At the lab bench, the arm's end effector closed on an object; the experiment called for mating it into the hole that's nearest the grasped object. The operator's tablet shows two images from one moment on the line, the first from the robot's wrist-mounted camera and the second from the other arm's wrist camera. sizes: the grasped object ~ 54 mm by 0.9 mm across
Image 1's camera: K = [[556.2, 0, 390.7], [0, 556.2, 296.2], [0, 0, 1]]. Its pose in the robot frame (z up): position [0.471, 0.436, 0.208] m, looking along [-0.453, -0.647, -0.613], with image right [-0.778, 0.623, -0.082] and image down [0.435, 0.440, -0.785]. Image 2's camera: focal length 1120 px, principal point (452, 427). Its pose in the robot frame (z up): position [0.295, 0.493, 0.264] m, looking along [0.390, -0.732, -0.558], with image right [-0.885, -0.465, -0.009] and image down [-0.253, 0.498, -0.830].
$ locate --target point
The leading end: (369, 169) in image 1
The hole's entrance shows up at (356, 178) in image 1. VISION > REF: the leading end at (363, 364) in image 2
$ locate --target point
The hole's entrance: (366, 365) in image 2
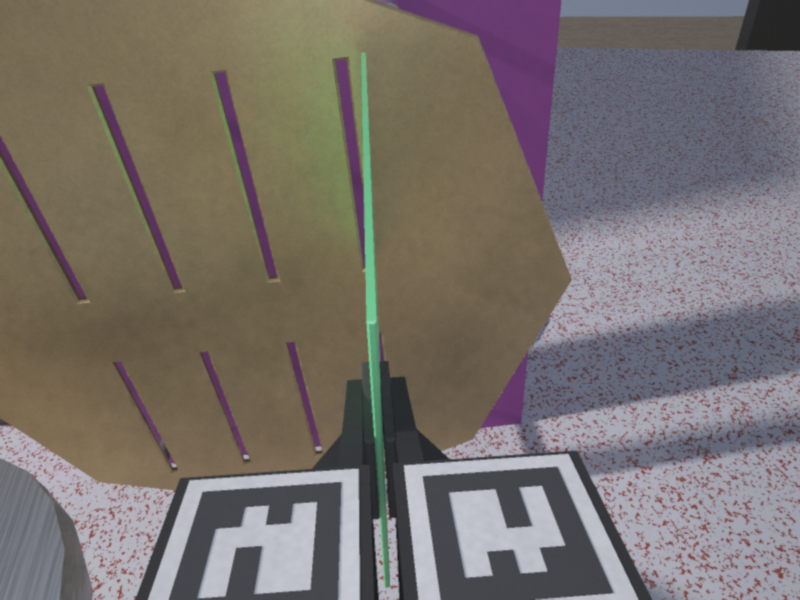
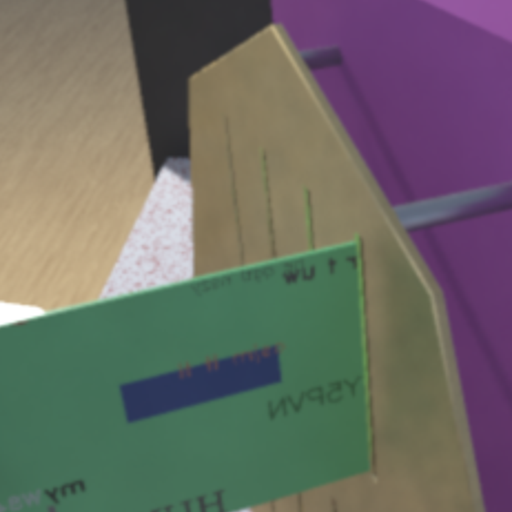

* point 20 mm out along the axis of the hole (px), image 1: (358, 218)
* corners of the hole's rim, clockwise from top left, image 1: (335, 61), (346, 60), (372, 269), (363, 270)
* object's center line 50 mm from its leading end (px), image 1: (374, 300)
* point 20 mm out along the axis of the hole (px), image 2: (273, 391)
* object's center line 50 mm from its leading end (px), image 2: (110, 433)
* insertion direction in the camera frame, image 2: [0.88, -0.27, 0.38]
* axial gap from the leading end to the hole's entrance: 2 mm
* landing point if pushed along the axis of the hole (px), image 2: (373, 361)
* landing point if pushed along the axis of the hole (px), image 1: (369, 166)
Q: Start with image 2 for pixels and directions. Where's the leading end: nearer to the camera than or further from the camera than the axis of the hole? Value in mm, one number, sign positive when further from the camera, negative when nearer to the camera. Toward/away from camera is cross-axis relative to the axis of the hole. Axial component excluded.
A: -4
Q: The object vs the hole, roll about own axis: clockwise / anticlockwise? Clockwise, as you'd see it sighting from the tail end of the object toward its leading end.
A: clockwise
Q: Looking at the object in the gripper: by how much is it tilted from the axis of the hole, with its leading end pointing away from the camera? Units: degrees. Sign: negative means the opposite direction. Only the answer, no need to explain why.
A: -2
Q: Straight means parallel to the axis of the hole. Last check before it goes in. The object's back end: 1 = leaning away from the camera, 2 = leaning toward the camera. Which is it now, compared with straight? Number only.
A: 1
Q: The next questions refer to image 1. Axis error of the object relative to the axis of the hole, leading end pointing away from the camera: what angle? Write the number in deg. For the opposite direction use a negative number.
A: -1
